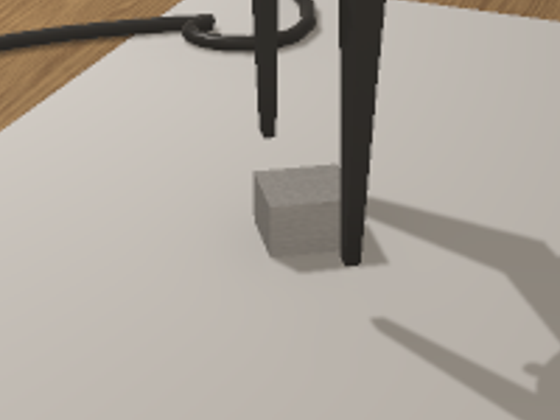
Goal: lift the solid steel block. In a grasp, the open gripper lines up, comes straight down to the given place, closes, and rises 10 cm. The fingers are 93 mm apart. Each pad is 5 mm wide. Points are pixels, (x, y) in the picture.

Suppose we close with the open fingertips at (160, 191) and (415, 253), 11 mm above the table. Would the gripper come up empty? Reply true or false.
true
